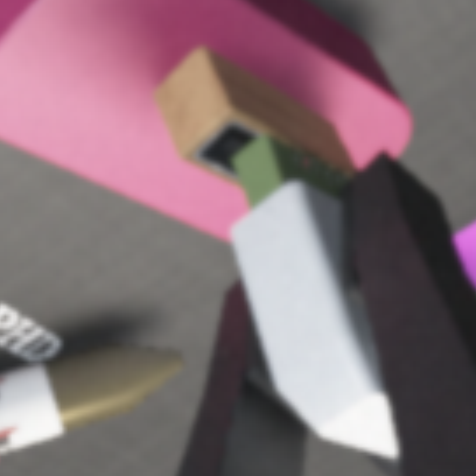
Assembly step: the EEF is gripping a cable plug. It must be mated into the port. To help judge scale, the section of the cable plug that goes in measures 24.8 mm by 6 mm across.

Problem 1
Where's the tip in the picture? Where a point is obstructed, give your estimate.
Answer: (310, 177)
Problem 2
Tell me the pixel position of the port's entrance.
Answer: (277, 172)
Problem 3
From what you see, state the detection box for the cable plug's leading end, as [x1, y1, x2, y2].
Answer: [230, 130, 384, 217]
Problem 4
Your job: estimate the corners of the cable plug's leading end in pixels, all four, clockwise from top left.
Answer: (230, 158), (264, 130), (384, 193), (351, 217)
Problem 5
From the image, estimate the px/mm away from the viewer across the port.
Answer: 4.8
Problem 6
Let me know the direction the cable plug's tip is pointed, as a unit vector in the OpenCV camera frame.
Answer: [-0.28, -0.78, 0.56]
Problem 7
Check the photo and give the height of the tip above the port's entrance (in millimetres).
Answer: 3.9
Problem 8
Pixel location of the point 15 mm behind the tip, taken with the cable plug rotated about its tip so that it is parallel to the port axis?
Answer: (352, 261)
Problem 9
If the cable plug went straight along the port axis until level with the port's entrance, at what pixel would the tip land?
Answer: (300, 156)
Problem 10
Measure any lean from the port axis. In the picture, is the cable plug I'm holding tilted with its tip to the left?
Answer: No
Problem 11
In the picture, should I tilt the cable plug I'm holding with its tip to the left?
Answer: Yes
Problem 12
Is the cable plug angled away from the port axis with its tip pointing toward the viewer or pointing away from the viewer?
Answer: toward
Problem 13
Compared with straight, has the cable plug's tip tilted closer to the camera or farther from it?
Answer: Closer to the camera.
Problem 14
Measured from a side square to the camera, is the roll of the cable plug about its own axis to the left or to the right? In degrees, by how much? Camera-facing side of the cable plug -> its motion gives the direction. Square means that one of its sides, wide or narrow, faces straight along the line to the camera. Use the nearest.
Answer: 29° left
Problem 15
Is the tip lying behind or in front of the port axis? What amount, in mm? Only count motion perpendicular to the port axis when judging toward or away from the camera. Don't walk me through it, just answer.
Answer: 0.9 mm in front
